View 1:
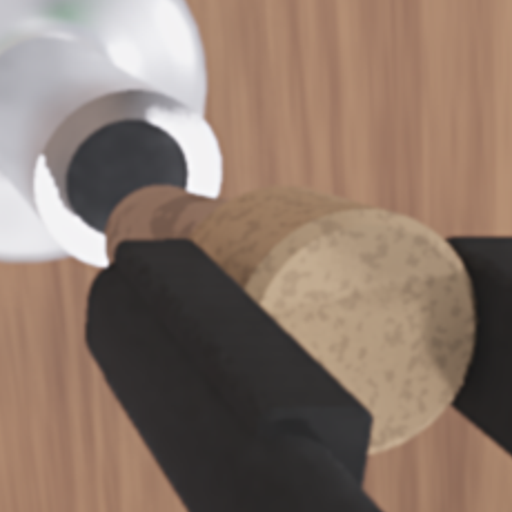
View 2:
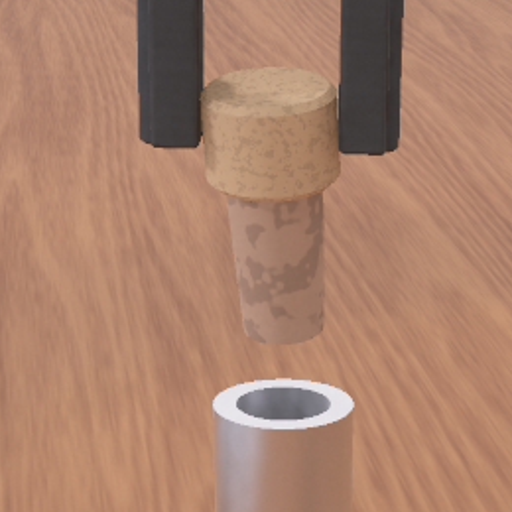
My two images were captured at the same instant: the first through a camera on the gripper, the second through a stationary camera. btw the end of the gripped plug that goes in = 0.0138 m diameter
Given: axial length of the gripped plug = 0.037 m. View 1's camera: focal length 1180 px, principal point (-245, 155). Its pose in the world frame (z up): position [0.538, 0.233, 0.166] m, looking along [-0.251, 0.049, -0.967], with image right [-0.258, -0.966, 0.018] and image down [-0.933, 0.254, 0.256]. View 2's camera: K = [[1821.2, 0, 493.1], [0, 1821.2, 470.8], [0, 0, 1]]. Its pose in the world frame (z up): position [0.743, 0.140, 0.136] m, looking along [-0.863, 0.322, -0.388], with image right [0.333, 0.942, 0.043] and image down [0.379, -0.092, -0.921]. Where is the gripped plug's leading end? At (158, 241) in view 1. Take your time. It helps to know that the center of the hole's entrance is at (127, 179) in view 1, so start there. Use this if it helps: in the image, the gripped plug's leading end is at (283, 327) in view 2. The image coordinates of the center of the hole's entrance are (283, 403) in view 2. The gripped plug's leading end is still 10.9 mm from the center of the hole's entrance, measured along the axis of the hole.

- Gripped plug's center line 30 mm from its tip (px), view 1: (310, 312)
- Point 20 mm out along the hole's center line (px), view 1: (193, 235)
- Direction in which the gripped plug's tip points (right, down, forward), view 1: [-0.07, -0.12, 0.99]
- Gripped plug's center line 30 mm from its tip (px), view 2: (271, 137)
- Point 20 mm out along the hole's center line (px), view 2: (283, 276)
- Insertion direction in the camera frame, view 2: [-0.04, 0.92, 0.39]
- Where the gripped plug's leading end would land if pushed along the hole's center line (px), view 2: (284, 394)
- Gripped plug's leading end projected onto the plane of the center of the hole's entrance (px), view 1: (125, 210)

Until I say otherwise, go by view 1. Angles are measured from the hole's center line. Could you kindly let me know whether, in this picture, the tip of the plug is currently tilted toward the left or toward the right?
The tip is tilted toward the left.

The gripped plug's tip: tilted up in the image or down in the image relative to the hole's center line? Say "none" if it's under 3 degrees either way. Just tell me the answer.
Down

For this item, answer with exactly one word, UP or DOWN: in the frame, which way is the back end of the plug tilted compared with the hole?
UP

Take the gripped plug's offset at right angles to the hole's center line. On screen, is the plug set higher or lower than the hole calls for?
lower

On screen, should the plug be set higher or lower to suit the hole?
higher

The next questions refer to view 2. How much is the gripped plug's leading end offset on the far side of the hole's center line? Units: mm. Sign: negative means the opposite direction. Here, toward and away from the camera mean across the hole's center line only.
+3.7

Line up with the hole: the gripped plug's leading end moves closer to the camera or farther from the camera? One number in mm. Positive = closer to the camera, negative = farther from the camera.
+3.7
